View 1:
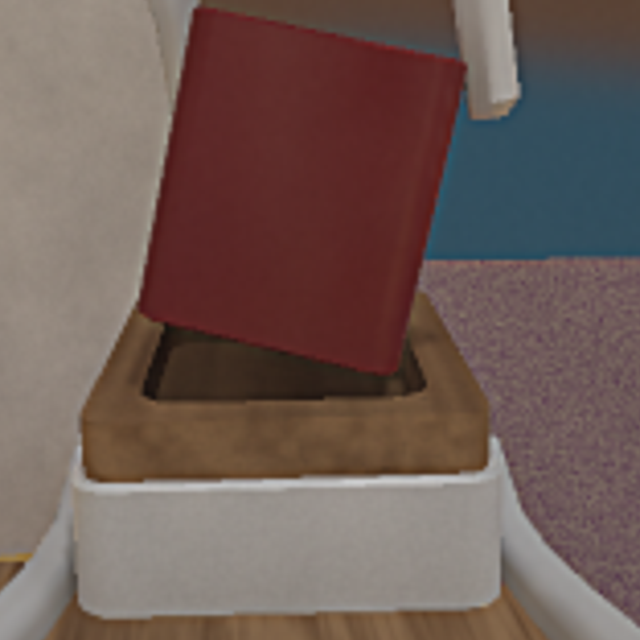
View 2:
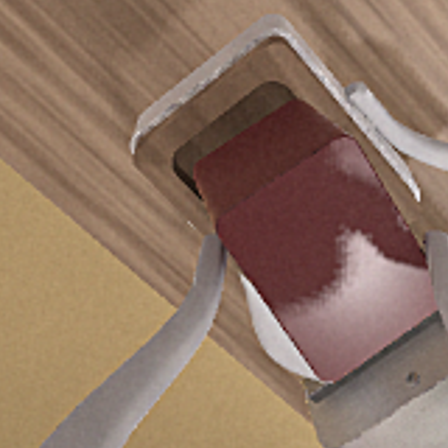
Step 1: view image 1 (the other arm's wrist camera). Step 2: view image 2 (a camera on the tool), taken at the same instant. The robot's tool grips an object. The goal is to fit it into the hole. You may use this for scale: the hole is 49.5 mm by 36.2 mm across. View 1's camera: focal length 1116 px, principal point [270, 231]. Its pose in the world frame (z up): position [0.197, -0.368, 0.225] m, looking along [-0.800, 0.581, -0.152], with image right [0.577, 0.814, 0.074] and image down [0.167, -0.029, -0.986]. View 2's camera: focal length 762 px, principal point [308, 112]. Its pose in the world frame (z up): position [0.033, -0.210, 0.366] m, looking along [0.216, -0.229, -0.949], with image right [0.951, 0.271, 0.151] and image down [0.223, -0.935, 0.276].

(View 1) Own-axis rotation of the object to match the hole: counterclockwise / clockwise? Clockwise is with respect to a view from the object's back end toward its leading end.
Counterclockwise

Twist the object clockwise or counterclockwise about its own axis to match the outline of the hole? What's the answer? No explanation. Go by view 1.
Counterclockwise

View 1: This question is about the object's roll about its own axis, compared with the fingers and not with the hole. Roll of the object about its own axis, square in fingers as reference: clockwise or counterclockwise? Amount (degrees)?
30° counterclockwise

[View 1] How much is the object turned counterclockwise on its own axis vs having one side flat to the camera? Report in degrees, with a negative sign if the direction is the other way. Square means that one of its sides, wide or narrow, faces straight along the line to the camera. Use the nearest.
-5

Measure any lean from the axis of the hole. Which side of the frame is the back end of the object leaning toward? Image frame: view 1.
Right

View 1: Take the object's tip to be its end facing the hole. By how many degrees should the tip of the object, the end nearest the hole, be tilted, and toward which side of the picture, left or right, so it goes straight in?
13° to the right

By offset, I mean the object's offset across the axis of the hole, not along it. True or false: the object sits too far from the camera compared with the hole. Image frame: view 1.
False

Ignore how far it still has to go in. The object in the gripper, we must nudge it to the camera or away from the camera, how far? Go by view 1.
Away from the camera, 3 mm.
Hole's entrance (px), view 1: [282, 343]
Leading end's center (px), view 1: [286, 307]
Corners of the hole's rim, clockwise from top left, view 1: [172, 305], [391, 299], [433, 396], [135, 404]
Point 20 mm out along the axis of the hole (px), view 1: [278, 205]
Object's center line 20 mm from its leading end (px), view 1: [316, 167]
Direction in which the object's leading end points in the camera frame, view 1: [-0.20, 0.96, 0.17]
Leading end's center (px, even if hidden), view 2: [292, 204]
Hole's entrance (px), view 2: [281, 186]
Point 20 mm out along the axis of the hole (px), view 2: [285, 224]
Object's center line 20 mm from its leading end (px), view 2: [314, 232]
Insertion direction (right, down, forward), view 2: [-0.09, -0.36, 0.93]
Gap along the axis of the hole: 6 mm
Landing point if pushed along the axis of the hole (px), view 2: [290, 193]
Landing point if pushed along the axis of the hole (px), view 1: [287, 349]

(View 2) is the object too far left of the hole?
no

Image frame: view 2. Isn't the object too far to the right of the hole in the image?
Yes
